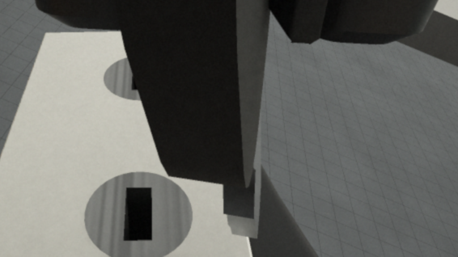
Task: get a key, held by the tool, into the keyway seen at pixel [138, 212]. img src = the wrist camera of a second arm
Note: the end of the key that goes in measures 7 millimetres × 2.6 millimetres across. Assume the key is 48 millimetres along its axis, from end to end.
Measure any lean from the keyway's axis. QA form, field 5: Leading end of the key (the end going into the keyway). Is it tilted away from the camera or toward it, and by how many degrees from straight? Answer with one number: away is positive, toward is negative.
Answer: 16.8°

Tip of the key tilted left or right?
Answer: Right

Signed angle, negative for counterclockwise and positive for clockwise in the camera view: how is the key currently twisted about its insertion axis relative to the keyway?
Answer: 15.2°

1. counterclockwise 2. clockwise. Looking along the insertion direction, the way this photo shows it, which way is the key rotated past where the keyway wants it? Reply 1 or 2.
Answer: 2

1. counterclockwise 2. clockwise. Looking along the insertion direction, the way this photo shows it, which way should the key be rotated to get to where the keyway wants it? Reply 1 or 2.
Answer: 1

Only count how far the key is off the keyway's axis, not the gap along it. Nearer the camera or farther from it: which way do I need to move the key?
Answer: Farther from it.

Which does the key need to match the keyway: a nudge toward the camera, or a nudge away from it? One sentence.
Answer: It needs a nudge away from the camera.

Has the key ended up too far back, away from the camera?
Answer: No

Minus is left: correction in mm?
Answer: -12.1 mm

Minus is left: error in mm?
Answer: 12.1 mm

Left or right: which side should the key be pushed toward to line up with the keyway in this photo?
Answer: left
